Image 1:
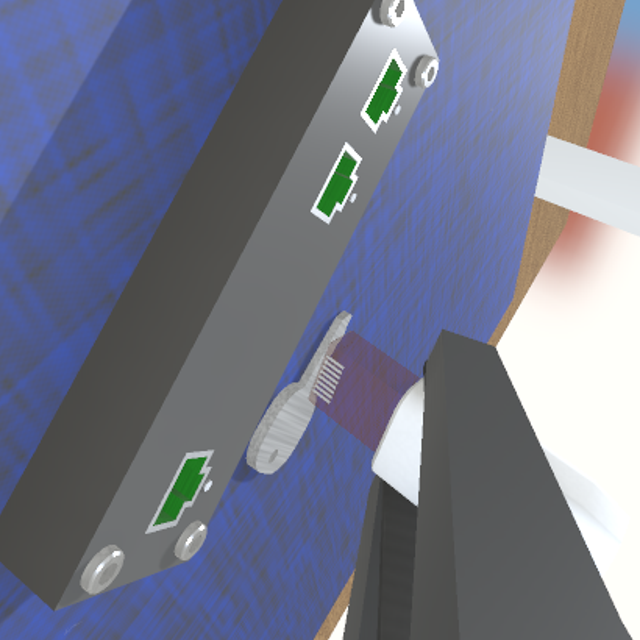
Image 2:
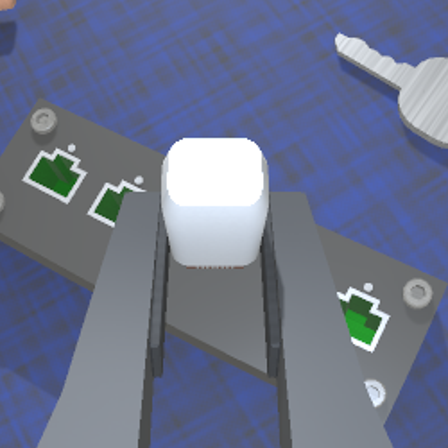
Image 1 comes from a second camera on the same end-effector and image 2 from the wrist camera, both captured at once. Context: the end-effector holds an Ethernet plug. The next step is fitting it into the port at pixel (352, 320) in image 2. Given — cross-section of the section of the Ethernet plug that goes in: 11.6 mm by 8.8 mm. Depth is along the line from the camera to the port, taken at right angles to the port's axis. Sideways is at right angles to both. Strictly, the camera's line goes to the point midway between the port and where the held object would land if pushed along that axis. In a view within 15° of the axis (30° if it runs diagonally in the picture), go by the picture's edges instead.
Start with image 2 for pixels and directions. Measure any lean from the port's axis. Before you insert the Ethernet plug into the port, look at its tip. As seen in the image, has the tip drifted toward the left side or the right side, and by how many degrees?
The left side, 6 degrees
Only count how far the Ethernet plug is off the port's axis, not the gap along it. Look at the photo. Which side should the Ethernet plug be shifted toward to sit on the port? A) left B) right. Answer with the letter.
B
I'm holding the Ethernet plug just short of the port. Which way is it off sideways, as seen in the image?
Left.
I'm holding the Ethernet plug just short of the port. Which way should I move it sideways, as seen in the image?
Right.
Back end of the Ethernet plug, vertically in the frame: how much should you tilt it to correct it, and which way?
3°, up
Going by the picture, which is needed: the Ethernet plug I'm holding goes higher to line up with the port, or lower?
lower
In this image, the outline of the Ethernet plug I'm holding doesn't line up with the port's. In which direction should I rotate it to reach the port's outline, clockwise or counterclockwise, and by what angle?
Clockwise, 28°.
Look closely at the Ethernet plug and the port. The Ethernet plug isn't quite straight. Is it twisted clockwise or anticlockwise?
anticlockwise
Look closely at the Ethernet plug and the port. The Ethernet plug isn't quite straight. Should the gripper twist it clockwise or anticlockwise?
clockwise
